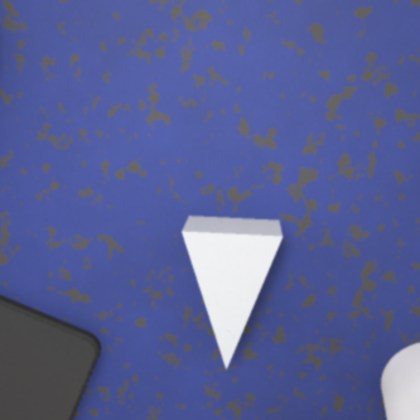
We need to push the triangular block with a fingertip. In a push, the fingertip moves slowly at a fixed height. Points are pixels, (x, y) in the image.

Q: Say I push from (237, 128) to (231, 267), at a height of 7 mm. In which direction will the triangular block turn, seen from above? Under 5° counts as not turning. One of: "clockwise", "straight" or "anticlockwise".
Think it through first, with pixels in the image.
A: In the image, it goes mostly down.
The center of mass is at (231, 271). Projected to the push's height, it's at (231, 266).
The push's line passes through the center of mass.
Pushing down, through the center of mass, slides it with almost no turn.
Answer: straight
